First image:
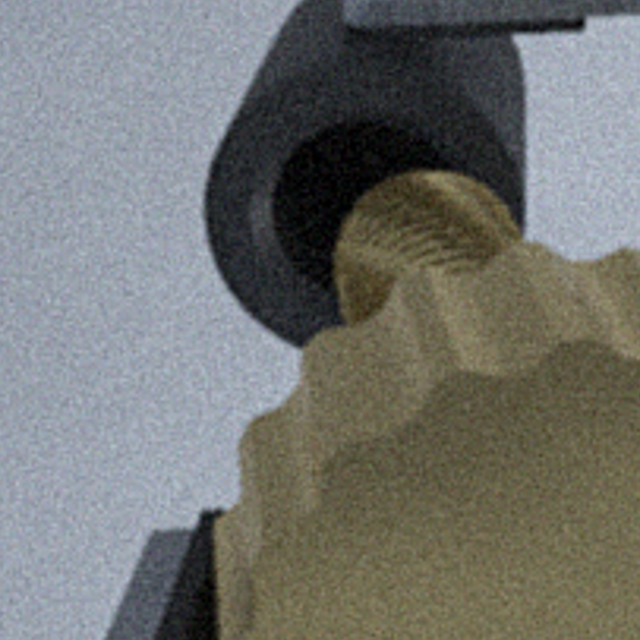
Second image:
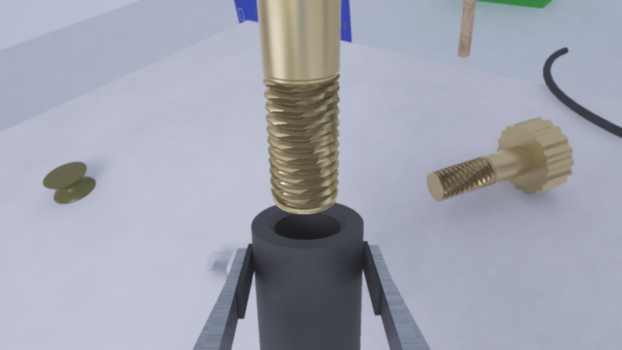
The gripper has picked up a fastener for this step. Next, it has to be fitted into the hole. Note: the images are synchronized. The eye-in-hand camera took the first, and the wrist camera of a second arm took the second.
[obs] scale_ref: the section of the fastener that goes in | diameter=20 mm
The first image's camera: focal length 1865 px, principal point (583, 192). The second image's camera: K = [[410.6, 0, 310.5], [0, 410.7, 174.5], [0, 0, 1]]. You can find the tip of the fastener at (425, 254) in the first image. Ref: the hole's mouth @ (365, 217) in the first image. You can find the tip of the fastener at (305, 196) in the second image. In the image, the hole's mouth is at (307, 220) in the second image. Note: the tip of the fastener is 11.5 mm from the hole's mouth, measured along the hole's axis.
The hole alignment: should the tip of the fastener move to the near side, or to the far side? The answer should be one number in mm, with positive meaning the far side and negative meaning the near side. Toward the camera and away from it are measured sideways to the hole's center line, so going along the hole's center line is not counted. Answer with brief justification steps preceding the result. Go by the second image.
The second image: tip at (305, 196), hole at (307, 220)
The first image: tip at (425, 254), hole at (365, 217)
Let g be the gap along the axis, d the offset away from the second image's camera, and s the offset to the right in the second image
s ≈ -0.6 mm
In the second image it looks 7.1 mm out along the axis: 0.9 g + 0.43 d = 7.1
In the first image it looks 7.2 mm across the axis (right is positive): -0.95 d - 0.3 s = 7.2
Solving: g = 11.4 mm, d = -7.4 mm
Answer: 7.4
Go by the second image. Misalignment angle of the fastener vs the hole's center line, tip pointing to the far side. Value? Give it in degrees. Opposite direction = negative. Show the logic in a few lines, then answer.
If it were straight, the fastener would be seen about 68° from end-on
It's seen about 57° from end-on
Its rear end leans 68 - 57 = 11° to the near side, so its tip points to the far side
Answer: 11
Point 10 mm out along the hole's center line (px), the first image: (357, 248)
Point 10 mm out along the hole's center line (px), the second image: (306, 192)
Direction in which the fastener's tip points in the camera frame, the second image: [0.02, 0.87, 0.50]
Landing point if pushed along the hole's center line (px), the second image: (305, 231)
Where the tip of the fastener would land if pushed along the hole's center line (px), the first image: (430, 219)
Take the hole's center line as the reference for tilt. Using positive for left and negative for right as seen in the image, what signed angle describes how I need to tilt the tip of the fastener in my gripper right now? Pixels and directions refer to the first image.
-10°
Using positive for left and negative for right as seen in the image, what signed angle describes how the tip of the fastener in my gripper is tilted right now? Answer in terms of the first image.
10°
